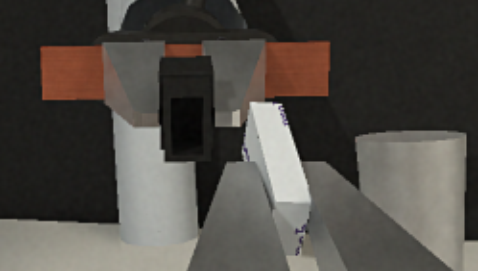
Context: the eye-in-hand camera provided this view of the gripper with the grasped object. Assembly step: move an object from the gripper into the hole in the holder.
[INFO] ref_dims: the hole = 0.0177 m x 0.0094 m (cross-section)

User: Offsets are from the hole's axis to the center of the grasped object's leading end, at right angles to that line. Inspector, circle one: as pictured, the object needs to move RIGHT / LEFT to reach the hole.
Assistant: Left
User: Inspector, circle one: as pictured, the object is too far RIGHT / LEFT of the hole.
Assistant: Right
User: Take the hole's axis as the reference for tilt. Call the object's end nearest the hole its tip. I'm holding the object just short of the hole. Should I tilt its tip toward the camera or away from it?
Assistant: Away from the camera.
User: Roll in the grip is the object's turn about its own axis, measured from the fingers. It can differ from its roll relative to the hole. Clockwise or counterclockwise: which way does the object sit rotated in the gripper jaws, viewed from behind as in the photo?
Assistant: Clockwise
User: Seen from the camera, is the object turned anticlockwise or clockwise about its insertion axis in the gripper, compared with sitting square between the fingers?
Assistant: Clockwise
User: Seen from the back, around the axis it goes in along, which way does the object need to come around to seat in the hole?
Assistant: Counterclockwise
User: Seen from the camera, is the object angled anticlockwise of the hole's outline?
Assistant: No
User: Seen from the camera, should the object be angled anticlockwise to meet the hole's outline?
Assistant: Yes
